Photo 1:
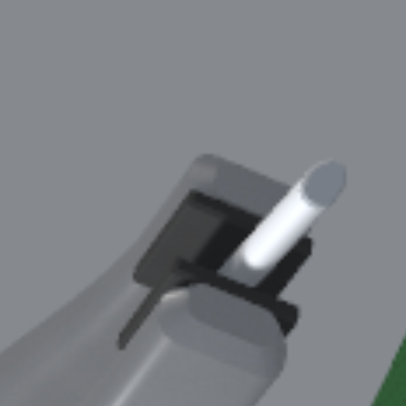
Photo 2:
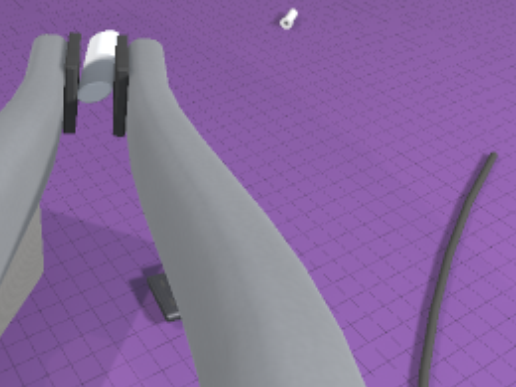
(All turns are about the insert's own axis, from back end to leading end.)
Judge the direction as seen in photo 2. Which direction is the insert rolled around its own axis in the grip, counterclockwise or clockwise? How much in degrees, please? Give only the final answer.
24° counterclockwise

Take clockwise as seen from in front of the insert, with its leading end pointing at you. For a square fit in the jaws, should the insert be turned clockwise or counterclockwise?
counterclockwise

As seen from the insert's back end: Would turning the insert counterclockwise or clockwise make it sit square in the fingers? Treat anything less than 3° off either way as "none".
clockwise
